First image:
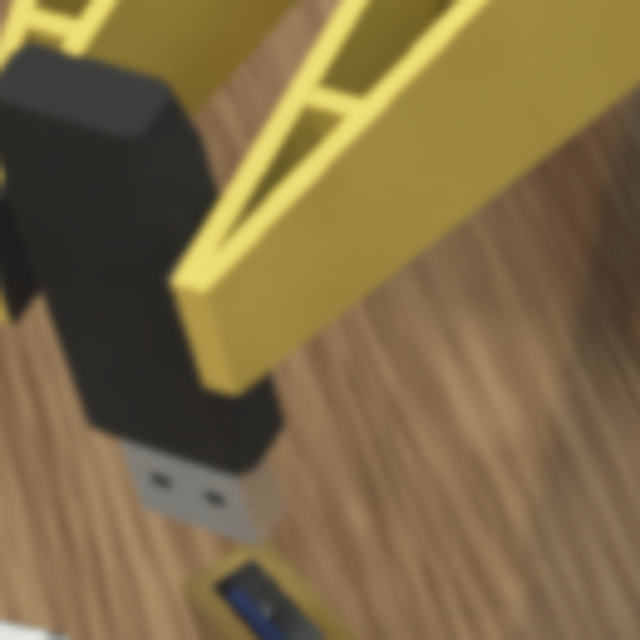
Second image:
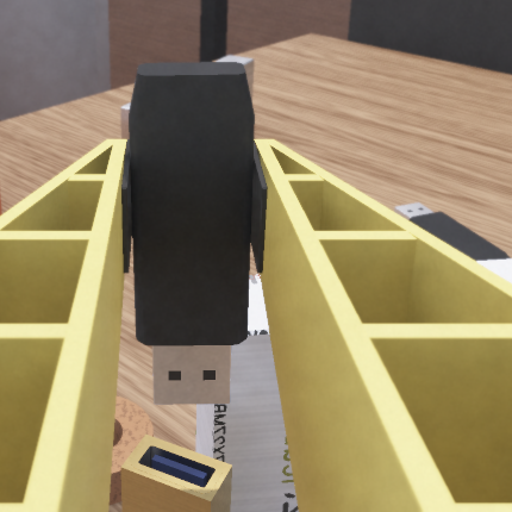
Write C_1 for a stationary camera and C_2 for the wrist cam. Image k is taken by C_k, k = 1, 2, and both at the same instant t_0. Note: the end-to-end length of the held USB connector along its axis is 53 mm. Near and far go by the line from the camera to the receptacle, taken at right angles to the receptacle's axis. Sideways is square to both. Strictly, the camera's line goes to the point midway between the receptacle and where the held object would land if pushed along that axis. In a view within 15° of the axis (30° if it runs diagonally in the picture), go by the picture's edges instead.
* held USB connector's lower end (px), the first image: [214, 509]
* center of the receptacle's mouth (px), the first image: [268, 612]
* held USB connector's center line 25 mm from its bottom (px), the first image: [154, 325]
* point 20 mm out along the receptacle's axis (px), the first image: [224, 474]
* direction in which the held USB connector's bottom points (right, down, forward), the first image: [0.07, 0.70, 0.71]
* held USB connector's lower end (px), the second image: [191, 396]
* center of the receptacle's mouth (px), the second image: [176, 466]
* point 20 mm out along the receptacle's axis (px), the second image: [177, 367]
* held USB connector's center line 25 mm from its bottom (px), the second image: [191, 257]
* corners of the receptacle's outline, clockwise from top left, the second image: [150, 445], [216, 469], [204, 488], [137, 463]
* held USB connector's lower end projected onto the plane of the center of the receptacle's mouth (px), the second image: [190, 465]
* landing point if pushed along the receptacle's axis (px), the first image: [246, 606]
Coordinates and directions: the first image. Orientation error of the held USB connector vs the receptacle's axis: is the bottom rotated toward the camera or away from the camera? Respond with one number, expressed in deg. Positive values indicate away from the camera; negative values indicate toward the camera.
1
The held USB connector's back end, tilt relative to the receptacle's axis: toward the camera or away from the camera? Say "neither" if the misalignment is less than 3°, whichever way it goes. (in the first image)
neither
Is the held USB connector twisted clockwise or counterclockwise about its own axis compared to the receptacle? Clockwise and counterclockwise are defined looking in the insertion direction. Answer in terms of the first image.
counterclockwise
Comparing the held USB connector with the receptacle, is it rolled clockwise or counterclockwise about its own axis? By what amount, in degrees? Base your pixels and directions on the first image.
27° counterclockwise
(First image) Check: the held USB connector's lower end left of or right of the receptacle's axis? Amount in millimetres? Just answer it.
1.7 mm left
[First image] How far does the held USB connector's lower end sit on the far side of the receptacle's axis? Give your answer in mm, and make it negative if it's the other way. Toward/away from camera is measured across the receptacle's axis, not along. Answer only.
1.5
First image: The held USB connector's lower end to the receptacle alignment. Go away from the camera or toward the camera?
toward
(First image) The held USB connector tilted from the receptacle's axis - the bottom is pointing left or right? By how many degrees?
0°
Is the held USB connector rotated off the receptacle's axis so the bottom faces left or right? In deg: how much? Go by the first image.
0°
